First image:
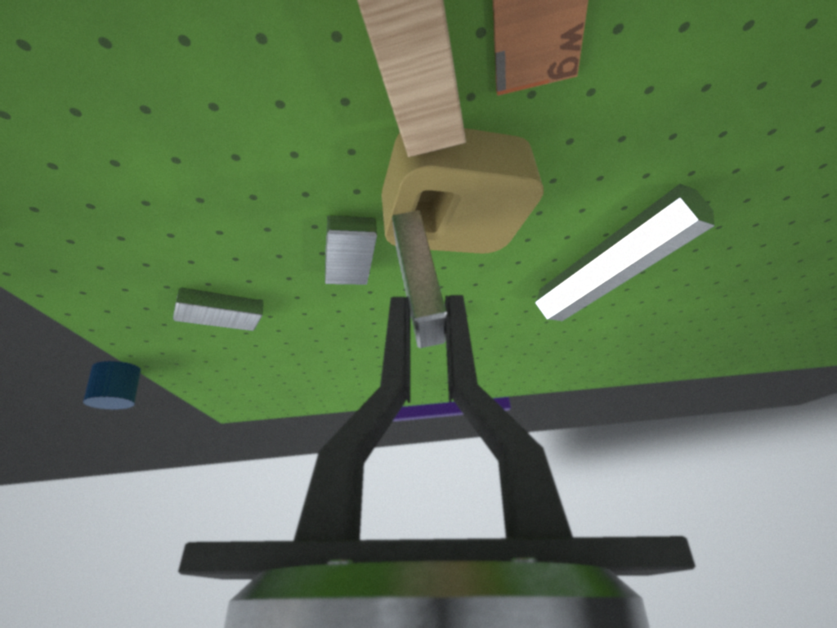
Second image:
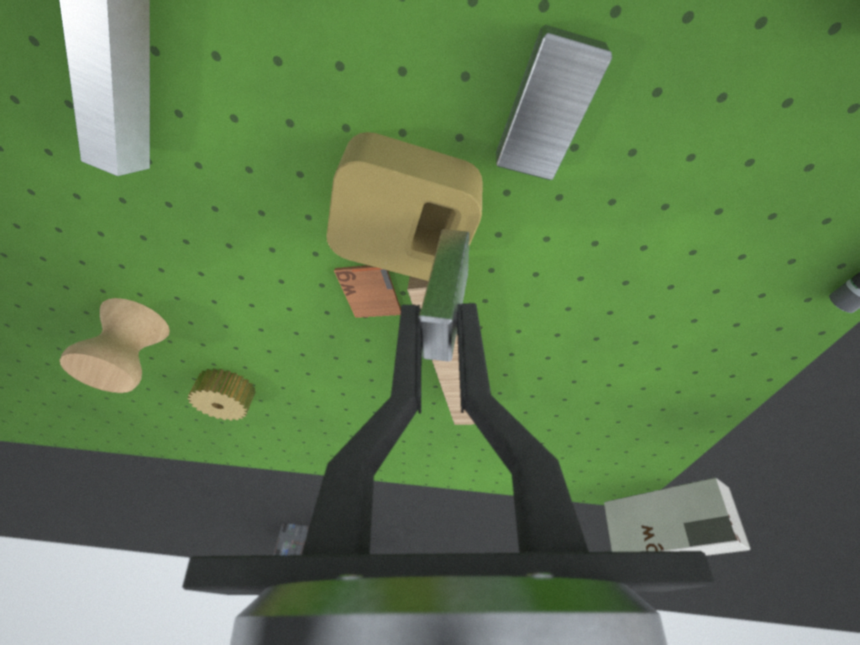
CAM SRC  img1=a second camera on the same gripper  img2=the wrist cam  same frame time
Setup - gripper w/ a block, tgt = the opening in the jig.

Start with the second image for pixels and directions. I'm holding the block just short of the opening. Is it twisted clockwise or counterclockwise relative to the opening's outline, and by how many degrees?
Counterclockwise, 17 degrees.
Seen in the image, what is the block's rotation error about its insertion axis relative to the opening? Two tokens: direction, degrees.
anticlockwise 17
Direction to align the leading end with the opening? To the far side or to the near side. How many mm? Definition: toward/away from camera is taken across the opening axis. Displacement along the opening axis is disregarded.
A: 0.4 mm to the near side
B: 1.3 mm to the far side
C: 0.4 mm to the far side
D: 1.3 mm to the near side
D
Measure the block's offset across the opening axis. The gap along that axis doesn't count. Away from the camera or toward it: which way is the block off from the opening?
away
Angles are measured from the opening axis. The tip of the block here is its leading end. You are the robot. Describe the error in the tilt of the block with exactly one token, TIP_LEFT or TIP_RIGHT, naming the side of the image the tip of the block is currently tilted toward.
TIP_RIGHT
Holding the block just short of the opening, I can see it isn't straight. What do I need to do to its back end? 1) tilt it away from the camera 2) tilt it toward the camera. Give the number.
2
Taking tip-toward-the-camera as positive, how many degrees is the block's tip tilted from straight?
2 degrees
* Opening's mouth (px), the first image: (430, 217)
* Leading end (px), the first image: (407, 230)
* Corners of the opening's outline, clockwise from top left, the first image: (423, 193), (456, 197), (437, 237), (407, 235)
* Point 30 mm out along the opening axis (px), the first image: (441, 289)
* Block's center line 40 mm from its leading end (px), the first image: (431, 332)
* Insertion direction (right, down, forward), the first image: [-0.10, -0.89, 0.45]
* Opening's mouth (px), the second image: (431, 234)
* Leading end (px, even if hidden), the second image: (455, 251)
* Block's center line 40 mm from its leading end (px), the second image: (435, 341)
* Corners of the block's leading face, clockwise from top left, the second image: (444, 229), (467, 231), (466, 271), (444, 269)
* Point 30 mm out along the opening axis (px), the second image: (423, 294)
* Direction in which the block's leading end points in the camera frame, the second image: [0.18, -0.76, 0.62]
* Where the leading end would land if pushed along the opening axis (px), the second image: (456, 239)
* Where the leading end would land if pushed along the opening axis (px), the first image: (405, 215)
